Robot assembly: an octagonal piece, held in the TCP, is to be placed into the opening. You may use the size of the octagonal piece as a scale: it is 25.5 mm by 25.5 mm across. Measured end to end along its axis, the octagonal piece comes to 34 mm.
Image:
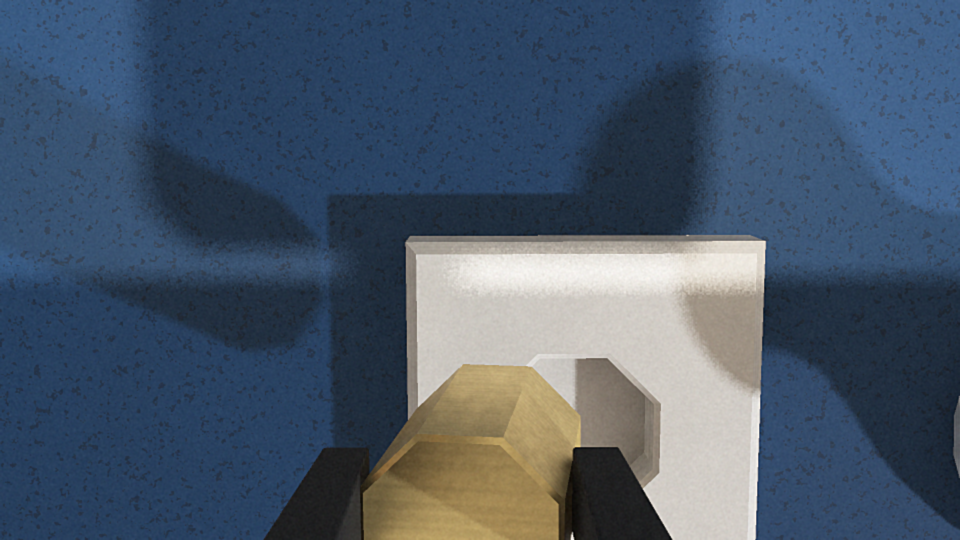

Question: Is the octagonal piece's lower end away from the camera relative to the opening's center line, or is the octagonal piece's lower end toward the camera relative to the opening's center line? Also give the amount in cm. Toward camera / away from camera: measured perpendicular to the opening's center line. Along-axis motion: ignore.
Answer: Toward, 0.69 cm

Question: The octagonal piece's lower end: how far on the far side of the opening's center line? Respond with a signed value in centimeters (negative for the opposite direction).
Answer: -0.69

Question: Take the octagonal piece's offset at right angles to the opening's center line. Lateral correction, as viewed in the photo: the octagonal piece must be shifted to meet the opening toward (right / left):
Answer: Right

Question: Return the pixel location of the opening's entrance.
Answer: [573, 438]

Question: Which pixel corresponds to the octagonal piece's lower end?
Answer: [498, 443]

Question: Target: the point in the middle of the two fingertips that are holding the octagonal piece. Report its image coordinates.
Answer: [471, 491]

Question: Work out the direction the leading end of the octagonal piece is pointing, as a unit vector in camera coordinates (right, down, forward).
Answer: [0.15, -0.17, 0.97]

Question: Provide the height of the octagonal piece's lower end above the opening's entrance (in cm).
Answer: 1.75 cm

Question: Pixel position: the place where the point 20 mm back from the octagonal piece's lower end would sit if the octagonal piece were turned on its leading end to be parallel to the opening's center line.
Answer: [500, 488]

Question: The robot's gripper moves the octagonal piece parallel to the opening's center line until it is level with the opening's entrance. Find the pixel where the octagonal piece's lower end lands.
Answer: [496, 412]
